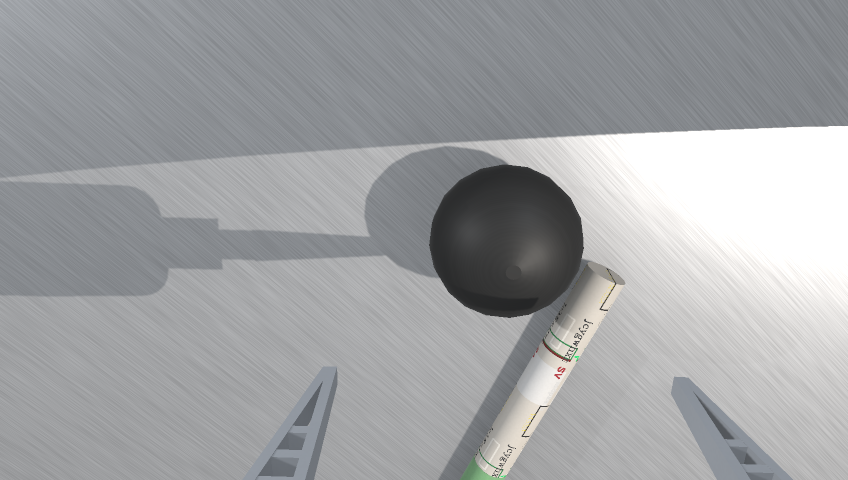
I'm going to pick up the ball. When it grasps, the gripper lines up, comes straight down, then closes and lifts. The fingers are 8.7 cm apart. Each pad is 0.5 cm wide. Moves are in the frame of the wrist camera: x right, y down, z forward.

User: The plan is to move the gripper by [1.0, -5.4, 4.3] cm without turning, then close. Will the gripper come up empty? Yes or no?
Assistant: Yes

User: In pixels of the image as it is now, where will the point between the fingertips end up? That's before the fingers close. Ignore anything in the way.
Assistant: [519, 184]

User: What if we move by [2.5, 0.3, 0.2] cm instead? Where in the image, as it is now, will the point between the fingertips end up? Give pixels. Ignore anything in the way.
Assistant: [597, 391]

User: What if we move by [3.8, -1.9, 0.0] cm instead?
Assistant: [650, 307]

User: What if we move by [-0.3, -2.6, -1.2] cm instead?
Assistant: [498, 283]

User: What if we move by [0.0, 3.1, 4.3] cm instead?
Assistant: [488, 447]
